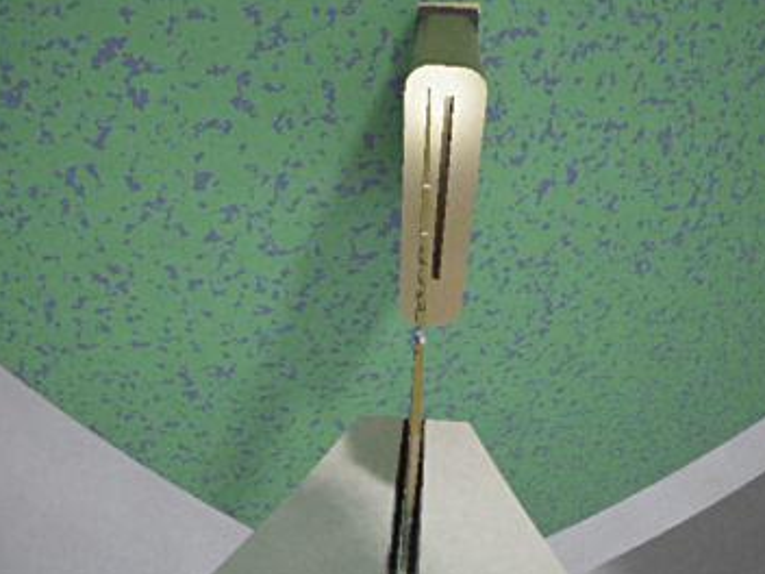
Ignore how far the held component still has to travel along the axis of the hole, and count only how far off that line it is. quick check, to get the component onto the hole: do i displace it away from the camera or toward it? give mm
away from the camera, 5.1 mm

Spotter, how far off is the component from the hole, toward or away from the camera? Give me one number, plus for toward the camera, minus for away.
+5.1 mm

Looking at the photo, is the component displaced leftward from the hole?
Yes
